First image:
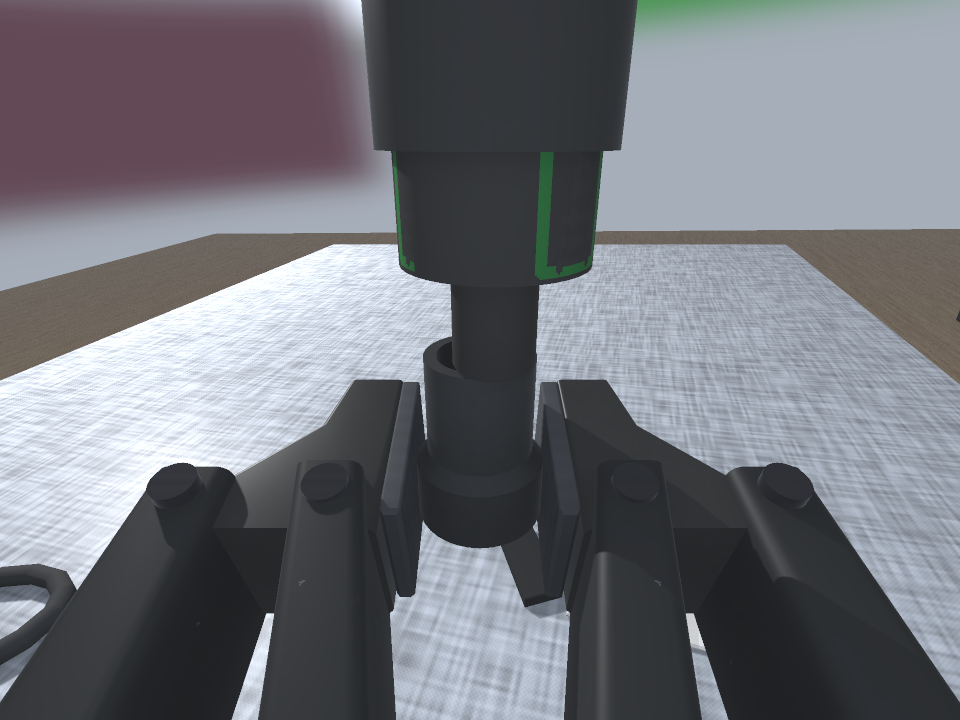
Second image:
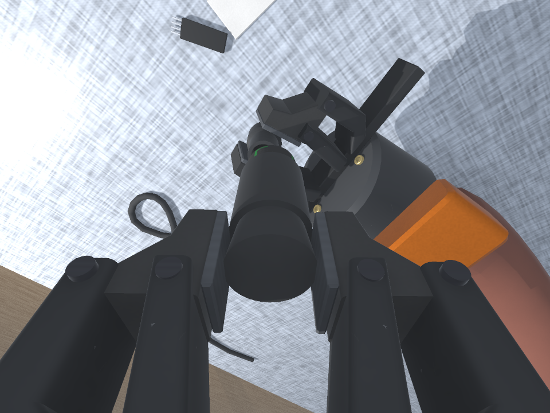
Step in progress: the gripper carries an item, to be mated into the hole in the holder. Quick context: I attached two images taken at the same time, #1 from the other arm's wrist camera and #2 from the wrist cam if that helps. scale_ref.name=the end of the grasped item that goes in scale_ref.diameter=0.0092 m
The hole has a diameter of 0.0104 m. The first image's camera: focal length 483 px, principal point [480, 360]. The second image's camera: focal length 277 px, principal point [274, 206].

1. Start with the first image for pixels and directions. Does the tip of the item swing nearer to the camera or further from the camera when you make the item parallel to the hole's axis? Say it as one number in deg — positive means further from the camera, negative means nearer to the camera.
0

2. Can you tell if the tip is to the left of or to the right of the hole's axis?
Right

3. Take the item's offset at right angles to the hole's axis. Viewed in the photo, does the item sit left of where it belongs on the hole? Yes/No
No

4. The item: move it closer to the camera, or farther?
Farther

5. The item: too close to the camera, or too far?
Too close

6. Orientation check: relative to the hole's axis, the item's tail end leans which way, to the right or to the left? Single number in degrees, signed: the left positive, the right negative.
0
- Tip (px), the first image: [493, 364]
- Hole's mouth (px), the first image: [479, 353]
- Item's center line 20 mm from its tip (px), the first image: [496, 172]
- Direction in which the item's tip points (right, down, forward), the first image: [0.00, 0.91, 0.41]
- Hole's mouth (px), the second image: [263, 155]
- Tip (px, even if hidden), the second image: [271, 157]
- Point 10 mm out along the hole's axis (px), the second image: [262, 165]
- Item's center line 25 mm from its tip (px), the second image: [271, 185]
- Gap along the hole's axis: 0.2 mm
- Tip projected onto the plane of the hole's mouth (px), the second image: [271, 156]
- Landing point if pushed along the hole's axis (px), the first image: [493, 365]

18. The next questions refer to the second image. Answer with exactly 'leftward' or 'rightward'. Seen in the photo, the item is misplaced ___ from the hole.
rightward

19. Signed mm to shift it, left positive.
3.7 mm
